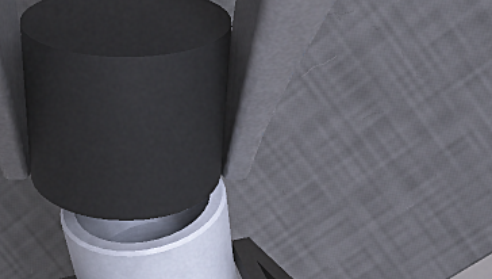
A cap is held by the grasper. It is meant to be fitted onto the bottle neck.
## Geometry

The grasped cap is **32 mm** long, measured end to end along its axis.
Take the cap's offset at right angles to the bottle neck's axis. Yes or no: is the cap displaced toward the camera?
No

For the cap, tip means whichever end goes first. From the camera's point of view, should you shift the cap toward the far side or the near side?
The near side

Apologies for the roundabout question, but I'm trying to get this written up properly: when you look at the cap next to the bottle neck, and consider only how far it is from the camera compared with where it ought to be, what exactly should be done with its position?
Move it closer to the camera

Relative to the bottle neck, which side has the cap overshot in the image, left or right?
Left

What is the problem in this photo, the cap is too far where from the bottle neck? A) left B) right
A

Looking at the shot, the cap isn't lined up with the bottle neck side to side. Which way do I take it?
Right

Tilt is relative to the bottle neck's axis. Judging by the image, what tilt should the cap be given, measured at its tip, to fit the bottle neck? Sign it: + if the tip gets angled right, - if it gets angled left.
10°

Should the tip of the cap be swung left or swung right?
It should be swung right.

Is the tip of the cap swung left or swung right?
It's swung left.

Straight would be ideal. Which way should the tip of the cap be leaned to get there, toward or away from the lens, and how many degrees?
Away from the lens, 4°
